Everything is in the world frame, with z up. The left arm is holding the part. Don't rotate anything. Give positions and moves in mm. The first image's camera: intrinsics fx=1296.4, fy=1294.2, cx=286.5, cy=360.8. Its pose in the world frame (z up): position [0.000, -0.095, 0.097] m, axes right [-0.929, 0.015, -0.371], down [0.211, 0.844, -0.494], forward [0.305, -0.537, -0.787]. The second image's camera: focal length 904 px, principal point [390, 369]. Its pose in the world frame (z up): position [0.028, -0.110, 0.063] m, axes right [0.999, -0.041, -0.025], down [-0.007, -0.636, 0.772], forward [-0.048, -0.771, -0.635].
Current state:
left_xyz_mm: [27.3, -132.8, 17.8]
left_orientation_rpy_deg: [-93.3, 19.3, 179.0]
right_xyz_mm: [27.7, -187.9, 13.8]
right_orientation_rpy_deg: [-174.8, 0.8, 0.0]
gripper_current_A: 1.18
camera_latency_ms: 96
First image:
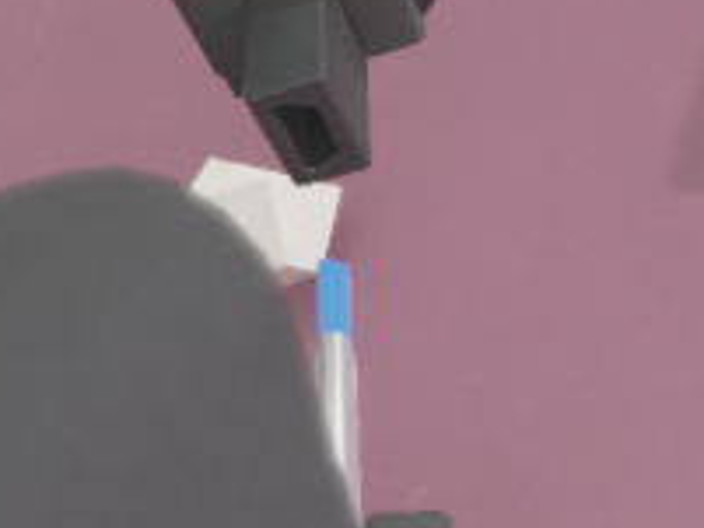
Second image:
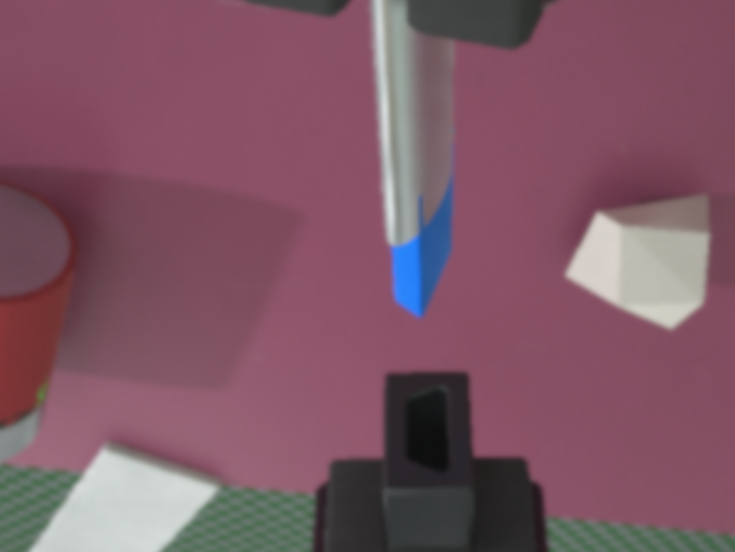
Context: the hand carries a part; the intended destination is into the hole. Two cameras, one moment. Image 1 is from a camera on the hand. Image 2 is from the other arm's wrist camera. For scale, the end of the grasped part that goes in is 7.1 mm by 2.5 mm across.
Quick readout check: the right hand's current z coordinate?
13.8 mm

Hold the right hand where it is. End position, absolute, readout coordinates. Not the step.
[27.7, -187.9, 13.8]
